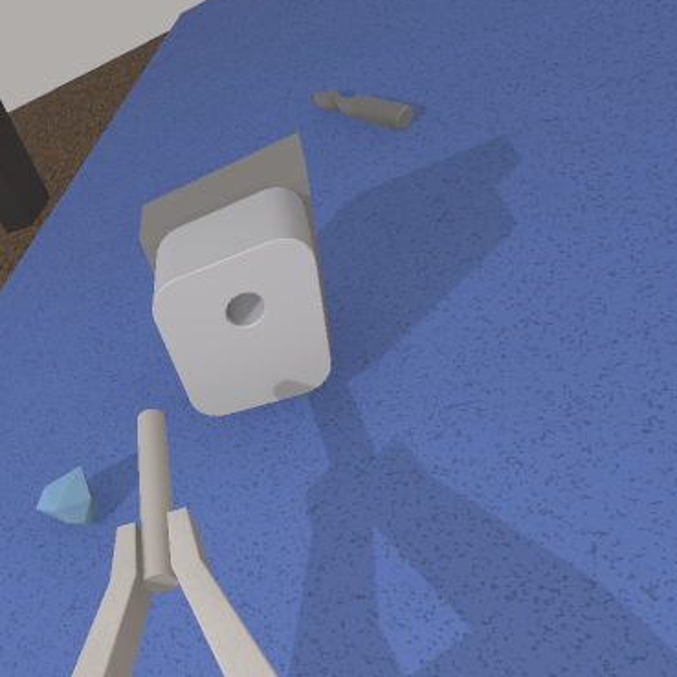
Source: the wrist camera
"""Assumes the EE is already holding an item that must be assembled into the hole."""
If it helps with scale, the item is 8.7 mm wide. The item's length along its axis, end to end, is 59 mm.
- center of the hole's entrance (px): [245, 311]
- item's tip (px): [151, 419]
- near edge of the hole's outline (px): [246, 294]
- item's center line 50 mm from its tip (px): [159, 553]
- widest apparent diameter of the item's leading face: 28 px
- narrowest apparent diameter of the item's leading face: 21 px
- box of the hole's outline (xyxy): [227, 293, 264, 327]
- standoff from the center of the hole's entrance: 34.6 mm
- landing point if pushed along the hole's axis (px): [155, 348]
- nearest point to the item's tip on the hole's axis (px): [251, 385]
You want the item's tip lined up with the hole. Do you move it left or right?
right
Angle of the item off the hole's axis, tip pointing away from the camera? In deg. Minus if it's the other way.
2
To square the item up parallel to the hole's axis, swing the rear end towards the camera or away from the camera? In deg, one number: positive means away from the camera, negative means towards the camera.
2
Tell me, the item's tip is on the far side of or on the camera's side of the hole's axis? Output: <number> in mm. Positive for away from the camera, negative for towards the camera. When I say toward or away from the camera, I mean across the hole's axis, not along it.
11.4
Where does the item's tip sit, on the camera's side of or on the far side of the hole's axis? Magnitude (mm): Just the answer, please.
far side, 11.4 mm
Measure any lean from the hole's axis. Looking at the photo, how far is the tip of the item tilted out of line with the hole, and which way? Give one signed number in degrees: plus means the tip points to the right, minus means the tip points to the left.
-5°
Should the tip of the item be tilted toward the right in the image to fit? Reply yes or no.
yes
